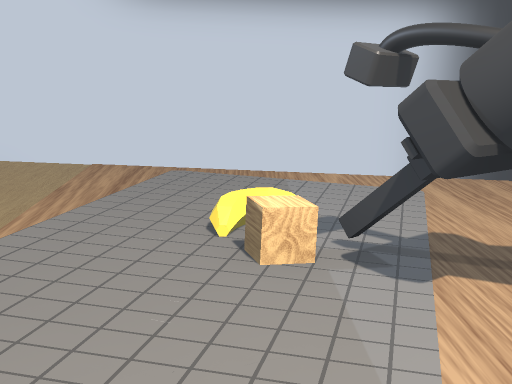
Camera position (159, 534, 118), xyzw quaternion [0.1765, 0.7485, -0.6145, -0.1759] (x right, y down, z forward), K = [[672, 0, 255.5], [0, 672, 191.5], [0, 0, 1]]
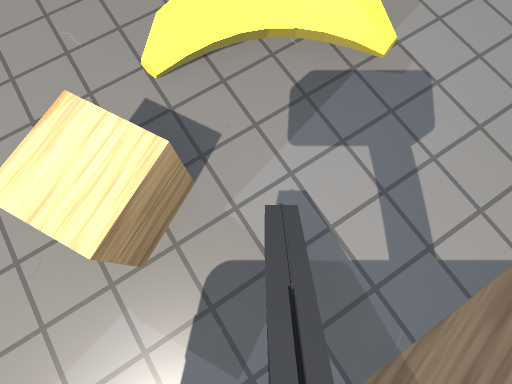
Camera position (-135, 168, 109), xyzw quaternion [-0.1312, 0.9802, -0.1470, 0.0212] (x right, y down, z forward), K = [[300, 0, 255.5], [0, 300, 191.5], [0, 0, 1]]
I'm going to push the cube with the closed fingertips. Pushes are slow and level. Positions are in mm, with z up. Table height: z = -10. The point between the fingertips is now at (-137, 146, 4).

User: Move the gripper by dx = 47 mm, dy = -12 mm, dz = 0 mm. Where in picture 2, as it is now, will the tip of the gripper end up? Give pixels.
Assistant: (168, 159)

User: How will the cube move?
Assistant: It slides, and turns counterclockwise by about 20° (seen from above).

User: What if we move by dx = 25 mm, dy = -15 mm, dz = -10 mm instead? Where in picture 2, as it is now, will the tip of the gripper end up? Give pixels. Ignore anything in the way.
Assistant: (227, 177)

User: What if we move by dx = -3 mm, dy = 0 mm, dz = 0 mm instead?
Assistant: (289, 224)
